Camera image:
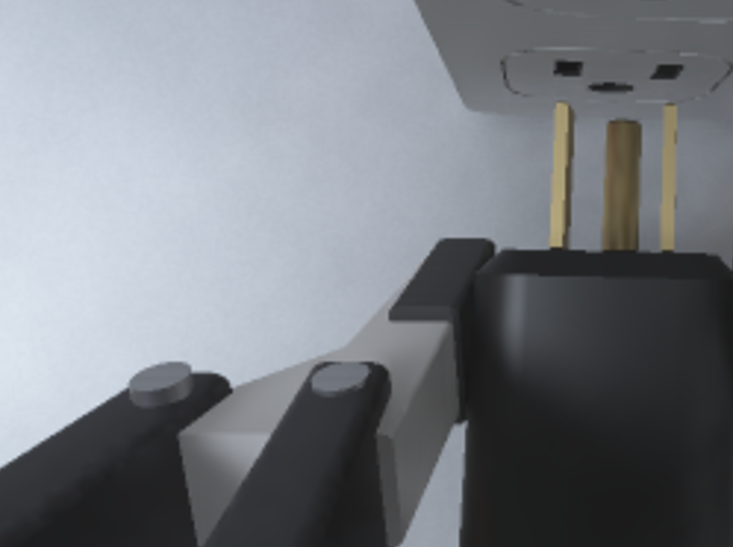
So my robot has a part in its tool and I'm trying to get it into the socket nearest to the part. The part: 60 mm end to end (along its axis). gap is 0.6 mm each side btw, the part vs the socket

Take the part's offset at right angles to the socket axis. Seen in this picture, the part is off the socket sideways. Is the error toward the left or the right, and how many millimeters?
Toward the right, 0.9 mm
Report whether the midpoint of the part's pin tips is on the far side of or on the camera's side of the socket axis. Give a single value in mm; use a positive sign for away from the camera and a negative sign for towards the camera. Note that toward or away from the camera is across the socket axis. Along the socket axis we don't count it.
-5.2
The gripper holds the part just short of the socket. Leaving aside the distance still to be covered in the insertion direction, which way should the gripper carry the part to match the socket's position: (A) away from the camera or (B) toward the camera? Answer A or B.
A
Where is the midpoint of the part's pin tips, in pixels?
(621, 114)
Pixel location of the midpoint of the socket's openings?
(614, 79)
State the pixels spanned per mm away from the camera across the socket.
1.6
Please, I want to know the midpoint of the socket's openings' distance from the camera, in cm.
11.3 cm
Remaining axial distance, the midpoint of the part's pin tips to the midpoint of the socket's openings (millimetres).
5.7 mm
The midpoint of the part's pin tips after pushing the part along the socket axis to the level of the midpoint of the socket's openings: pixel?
(621, 70)
